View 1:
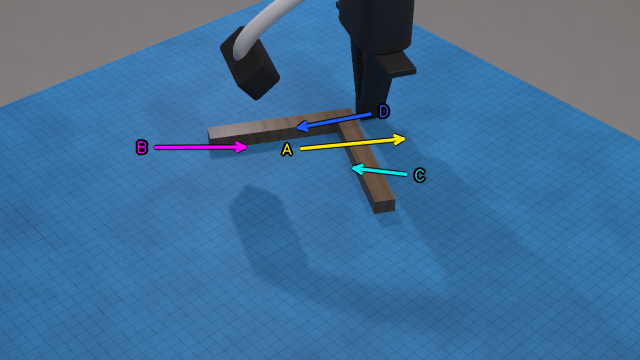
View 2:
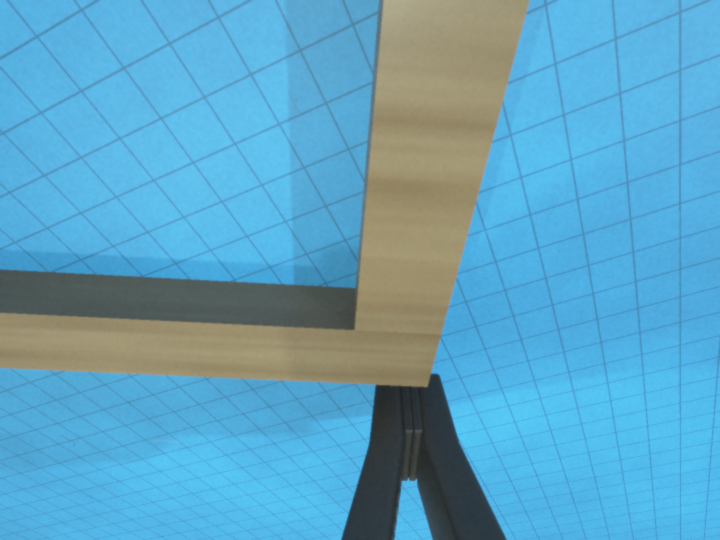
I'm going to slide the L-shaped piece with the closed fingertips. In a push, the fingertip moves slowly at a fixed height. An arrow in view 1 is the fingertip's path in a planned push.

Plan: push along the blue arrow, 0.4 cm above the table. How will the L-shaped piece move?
It slides, and turns counterclockwise by about 35° (seen from above).
